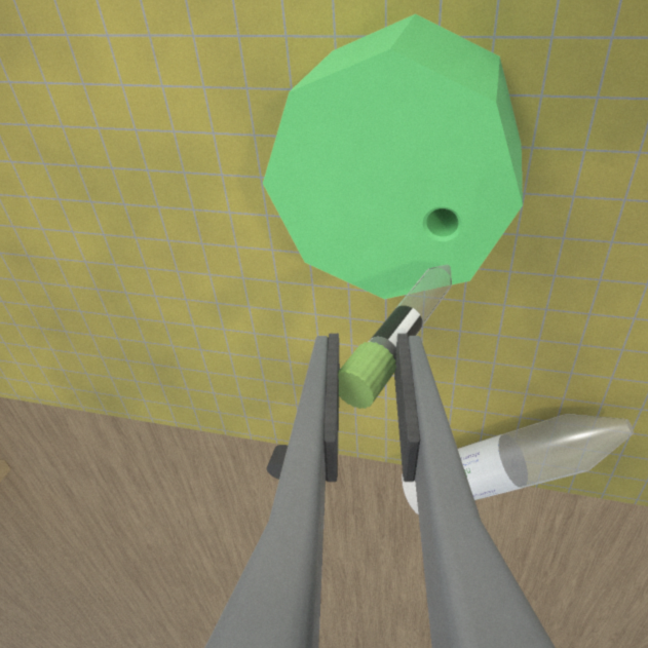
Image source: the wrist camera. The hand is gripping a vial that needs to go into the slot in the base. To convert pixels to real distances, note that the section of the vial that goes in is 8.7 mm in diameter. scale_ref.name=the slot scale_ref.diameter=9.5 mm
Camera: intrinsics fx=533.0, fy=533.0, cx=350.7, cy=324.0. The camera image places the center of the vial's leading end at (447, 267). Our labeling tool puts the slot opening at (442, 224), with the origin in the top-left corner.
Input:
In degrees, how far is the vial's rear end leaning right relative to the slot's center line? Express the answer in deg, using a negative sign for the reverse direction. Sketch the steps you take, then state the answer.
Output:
Tip at (447, 267)
50 mm back along its center line: (371, 366)
If it were straight, that would be at (427, 383)
The difference has a component of 58.6 px left
At about 4.23 px/mm, that's 58.6 / 4.23 = 13.9 mm
Its rear end leans asin(13.9 / 50) = 16° that way, so its tip points right
=> -16
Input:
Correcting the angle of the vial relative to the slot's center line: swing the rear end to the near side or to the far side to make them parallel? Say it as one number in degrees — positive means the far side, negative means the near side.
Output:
0
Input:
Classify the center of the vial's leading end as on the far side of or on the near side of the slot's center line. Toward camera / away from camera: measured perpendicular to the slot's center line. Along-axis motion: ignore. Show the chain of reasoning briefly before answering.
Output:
Tip at (447, 267), slot at (442, 224)
Gap along the axis ≈ 5.0 mm
Pushed straight in, it lands at (449, 258)
Its miss has a component of 32.7 px to the far side
Scale that way ≈ 2.87 px/mm
Offset = 32.7 / 2.87 = 11.4 mm
=> far side
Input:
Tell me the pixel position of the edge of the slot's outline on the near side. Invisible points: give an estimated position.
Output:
(444, 210)
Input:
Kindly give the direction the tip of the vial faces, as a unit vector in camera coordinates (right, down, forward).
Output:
[0.49, -0.55, 0.68]
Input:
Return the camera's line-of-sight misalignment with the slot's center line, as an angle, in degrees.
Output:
29 degrees
